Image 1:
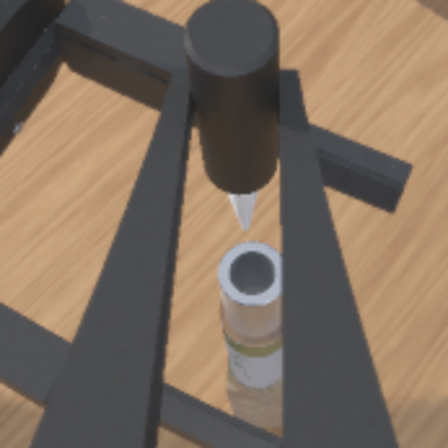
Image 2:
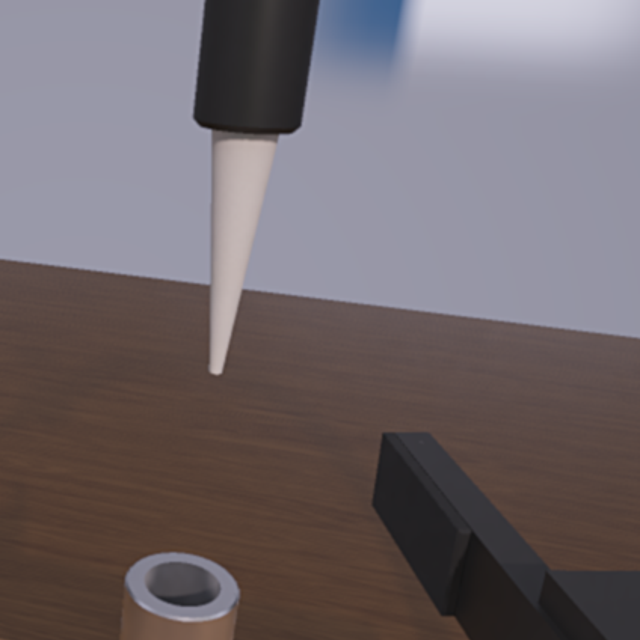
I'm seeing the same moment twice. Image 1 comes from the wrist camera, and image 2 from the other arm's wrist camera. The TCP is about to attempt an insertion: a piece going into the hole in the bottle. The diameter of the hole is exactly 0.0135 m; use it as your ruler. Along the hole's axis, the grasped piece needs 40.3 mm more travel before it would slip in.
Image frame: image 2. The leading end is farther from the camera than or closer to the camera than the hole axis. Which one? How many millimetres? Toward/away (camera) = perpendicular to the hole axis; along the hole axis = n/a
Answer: Closer, 0.3 mm
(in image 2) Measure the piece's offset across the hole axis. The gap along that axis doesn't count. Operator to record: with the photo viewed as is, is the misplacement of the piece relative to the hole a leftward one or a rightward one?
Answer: Rightward
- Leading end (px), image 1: (245, 226)
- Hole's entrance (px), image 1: (252, 273)
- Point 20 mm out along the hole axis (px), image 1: (251, 250)
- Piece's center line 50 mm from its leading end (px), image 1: (238, 133)
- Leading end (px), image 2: (215, 371)
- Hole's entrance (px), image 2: (182, 583)
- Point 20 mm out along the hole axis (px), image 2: (194, 483)
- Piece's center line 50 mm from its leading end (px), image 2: (258, 28)
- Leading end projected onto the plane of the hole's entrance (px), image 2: (188, 585)
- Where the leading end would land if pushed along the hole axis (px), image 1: (249, 275)
